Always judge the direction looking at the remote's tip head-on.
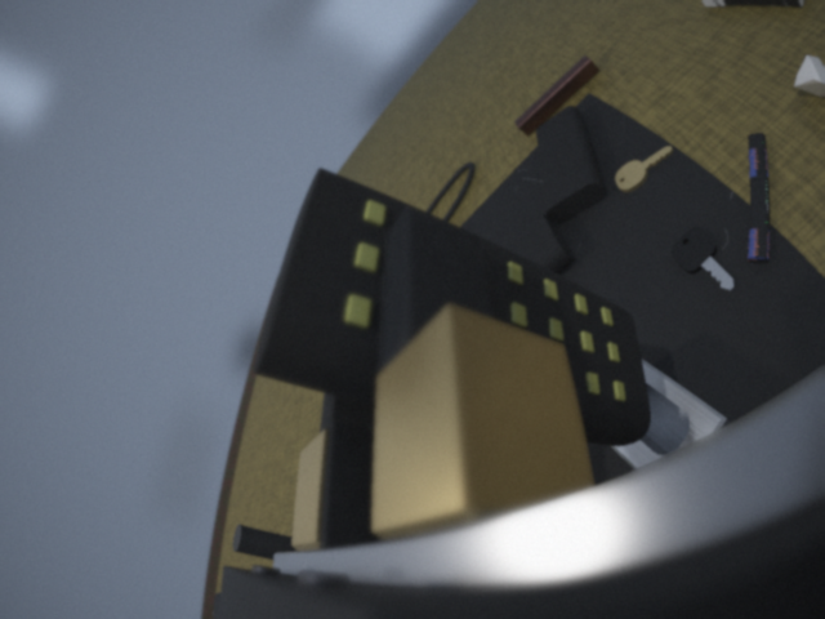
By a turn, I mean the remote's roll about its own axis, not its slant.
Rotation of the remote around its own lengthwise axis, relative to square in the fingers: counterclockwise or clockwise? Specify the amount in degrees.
counterclockwise, 9°
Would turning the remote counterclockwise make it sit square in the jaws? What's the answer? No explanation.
no
